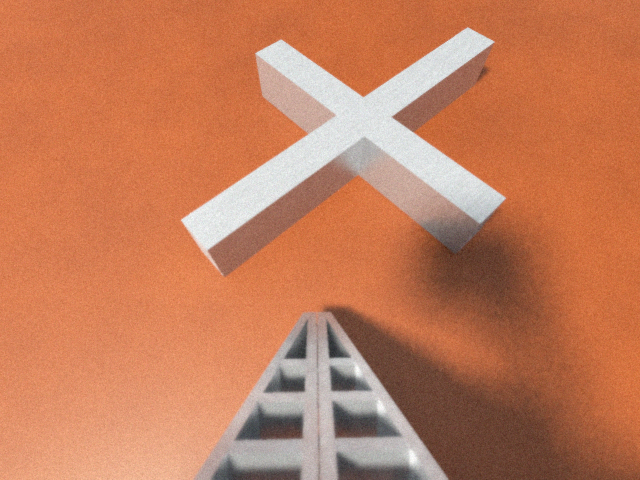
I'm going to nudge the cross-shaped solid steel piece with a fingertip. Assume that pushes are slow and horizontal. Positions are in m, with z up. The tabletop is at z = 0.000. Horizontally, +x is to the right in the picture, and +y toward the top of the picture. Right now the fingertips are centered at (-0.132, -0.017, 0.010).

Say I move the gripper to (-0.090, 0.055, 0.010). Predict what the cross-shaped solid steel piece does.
It slides, and turns counterclockwise by about 20° (seen from above).
